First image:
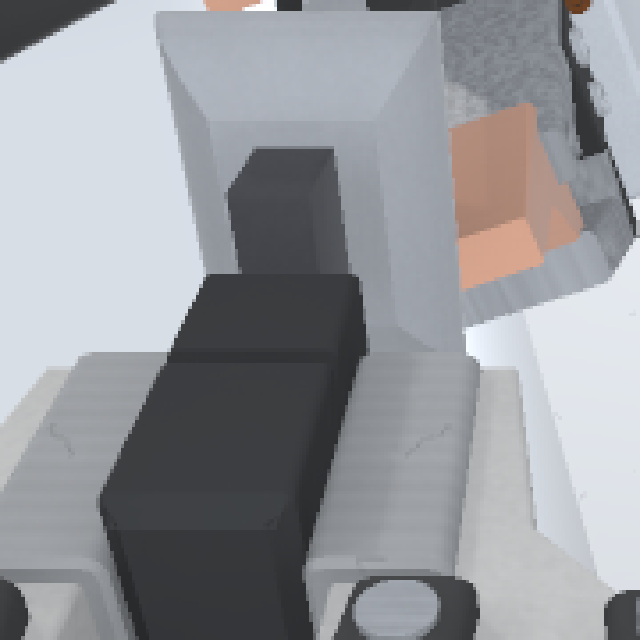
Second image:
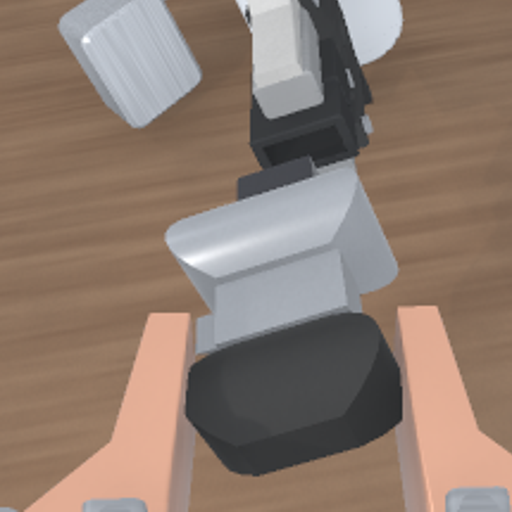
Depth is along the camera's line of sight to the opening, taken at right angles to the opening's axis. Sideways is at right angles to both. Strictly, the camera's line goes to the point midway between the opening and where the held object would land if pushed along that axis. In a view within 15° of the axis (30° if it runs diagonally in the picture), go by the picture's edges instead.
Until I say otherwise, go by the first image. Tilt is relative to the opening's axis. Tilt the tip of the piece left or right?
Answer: Right
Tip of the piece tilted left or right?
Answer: Left
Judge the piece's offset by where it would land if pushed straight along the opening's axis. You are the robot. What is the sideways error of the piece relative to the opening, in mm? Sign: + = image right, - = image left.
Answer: -4 mm
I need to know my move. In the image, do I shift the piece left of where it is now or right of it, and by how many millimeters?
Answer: Right of it, 4 mm
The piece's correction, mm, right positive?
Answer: 4 mm
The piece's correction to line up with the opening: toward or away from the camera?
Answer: Away
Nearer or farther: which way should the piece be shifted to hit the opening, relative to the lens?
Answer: Farther
